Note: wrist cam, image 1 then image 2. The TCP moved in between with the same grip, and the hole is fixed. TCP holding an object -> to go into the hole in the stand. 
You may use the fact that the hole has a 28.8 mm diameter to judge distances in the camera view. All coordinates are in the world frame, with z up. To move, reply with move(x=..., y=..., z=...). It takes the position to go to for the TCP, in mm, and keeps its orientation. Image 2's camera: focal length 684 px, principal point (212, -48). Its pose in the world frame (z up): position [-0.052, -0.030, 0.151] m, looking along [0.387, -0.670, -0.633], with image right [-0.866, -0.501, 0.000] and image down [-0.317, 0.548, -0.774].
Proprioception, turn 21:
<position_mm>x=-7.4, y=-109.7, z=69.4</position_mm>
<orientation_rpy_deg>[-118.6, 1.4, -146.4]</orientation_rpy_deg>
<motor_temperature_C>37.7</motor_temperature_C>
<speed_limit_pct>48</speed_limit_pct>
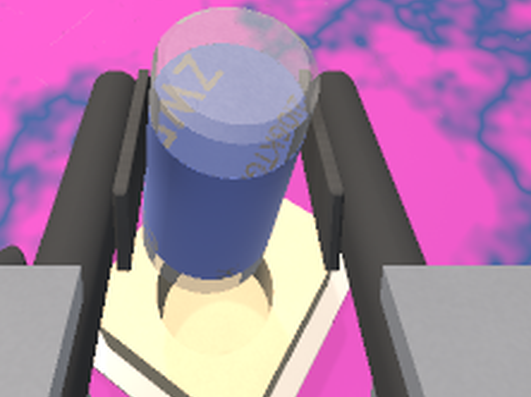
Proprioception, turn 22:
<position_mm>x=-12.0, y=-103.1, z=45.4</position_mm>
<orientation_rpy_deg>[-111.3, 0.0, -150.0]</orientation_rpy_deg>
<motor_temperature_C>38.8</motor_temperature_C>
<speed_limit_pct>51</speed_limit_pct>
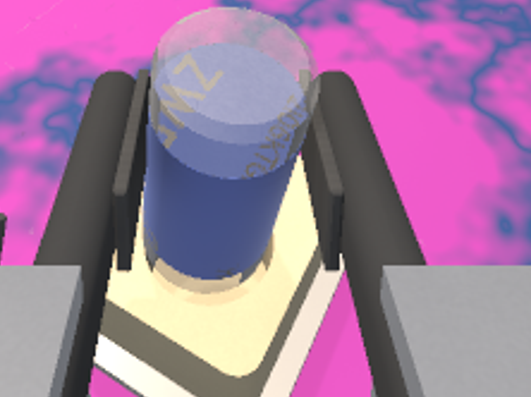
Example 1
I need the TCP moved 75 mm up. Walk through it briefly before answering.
Now at x=-12.0, y=-103.1, z=45.4
Move by x=0.0, y=0.0, z=75.0
x: -12.0 + 0.0 = -12.0
y: -103.1 + 0.0 = -103.1
z: 45.4 + 75.0 = 120.4
Final answer: move(x=-12.0, y=-103.1, z=120.4)
